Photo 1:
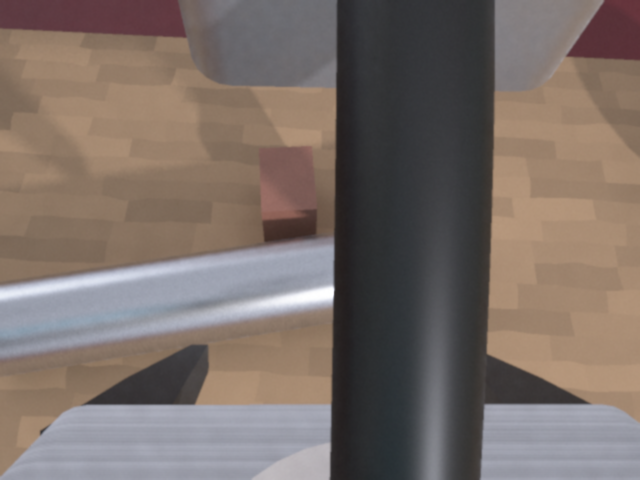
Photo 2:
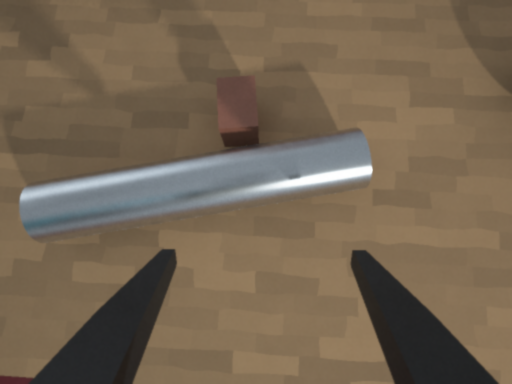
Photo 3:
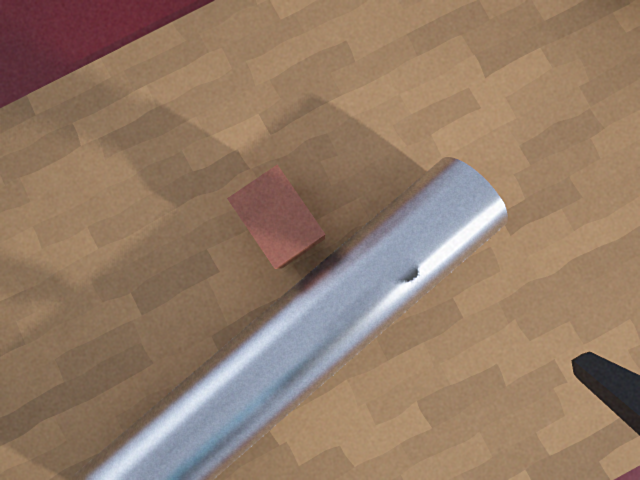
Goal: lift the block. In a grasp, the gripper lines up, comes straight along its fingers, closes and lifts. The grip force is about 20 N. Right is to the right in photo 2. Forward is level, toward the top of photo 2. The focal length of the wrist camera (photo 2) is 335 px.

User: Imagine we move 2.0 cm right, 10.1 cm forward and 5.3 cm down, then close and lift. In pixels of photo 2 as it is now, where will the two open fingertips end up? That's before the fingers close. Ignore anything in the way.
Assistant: (233, 104) and (353, 103)

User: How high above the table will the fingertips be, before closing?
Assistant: 0.9 cm

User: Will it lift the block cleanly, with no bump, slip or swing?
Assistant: No.

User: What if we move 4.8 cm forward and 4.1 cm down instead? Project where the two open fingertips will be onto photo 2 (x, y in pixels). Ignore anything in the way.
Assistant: (197, 176) and (329, 176)

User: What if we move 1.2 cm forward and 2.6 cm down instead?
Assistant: (189, 234) and (337, 234)
